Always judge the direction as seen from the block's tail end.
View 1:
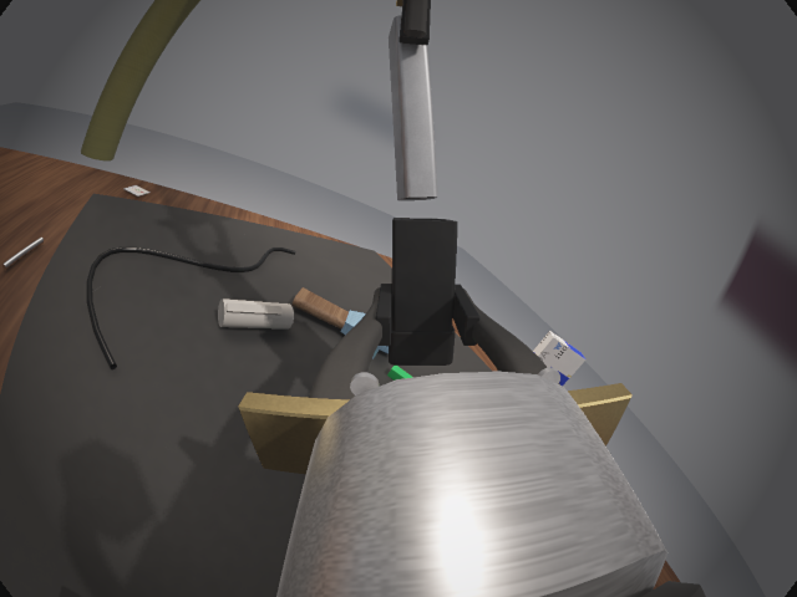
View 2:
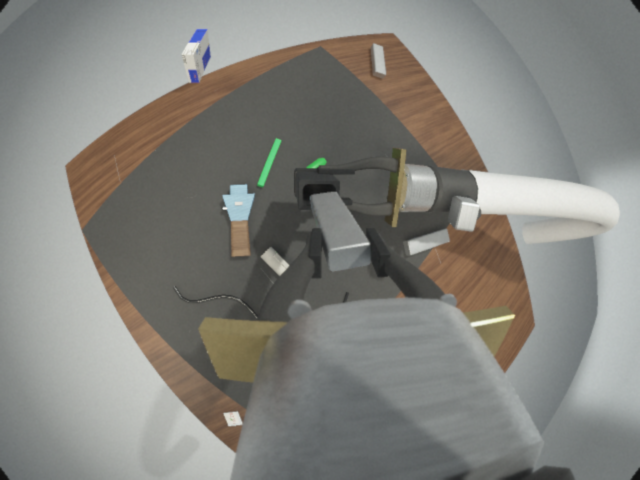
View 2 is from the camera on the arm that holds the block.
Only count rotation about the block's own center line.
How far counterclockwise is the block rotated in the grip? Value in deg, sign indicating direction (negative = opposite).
5

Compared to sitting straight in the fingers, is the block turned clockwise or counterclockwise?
counterclockwise
